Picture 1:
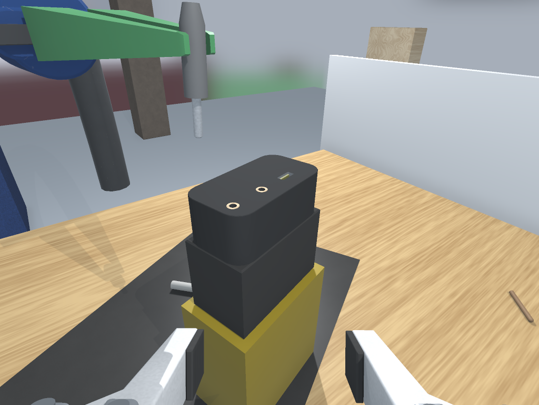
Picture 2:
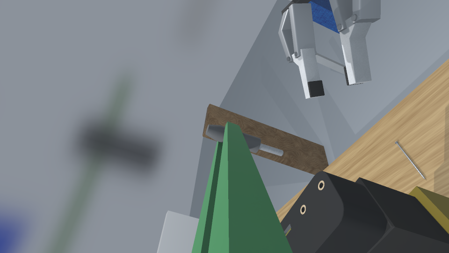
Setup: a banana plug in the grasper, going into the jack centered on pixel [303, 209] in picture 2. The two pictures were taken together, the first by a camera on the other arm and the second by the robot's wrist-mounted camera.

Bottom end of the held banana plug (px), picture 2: (282, 153)
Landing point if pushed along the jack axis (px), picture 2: (335, 172)
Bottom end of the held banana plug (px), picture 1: (198, 137)
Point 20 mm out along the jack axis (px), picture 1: (261, 158)
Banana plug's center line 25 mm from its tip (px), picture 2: (247, 142)
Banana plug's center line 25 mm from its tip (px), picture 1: (195, 79)
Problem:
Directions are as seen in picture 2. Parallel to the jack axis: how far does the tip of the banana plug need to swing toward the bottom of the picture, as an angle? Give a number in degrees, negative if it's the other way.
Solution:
1.4
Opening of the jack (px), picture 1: (261, 189)
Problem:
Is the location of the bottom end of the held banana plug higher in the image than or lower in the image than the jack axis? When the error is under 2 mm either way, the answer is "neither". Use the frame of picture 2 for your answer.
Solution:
Higher
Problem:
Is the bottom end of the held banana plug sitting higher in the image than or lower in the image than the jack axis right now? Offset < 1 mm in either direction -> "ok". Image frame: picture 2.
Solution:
Higher
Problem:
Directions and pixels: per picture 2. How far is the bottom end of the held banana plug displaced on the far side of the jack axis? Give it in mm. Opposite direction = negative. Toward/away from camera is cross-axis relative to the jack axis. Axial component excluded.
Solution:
-26
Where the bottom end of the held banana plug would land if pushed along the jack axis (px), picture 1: (206, 215)
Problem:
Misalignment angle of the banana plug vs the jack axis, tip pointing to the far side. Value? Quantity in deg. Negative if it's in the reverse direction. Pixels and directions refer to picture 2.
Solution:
-1.9
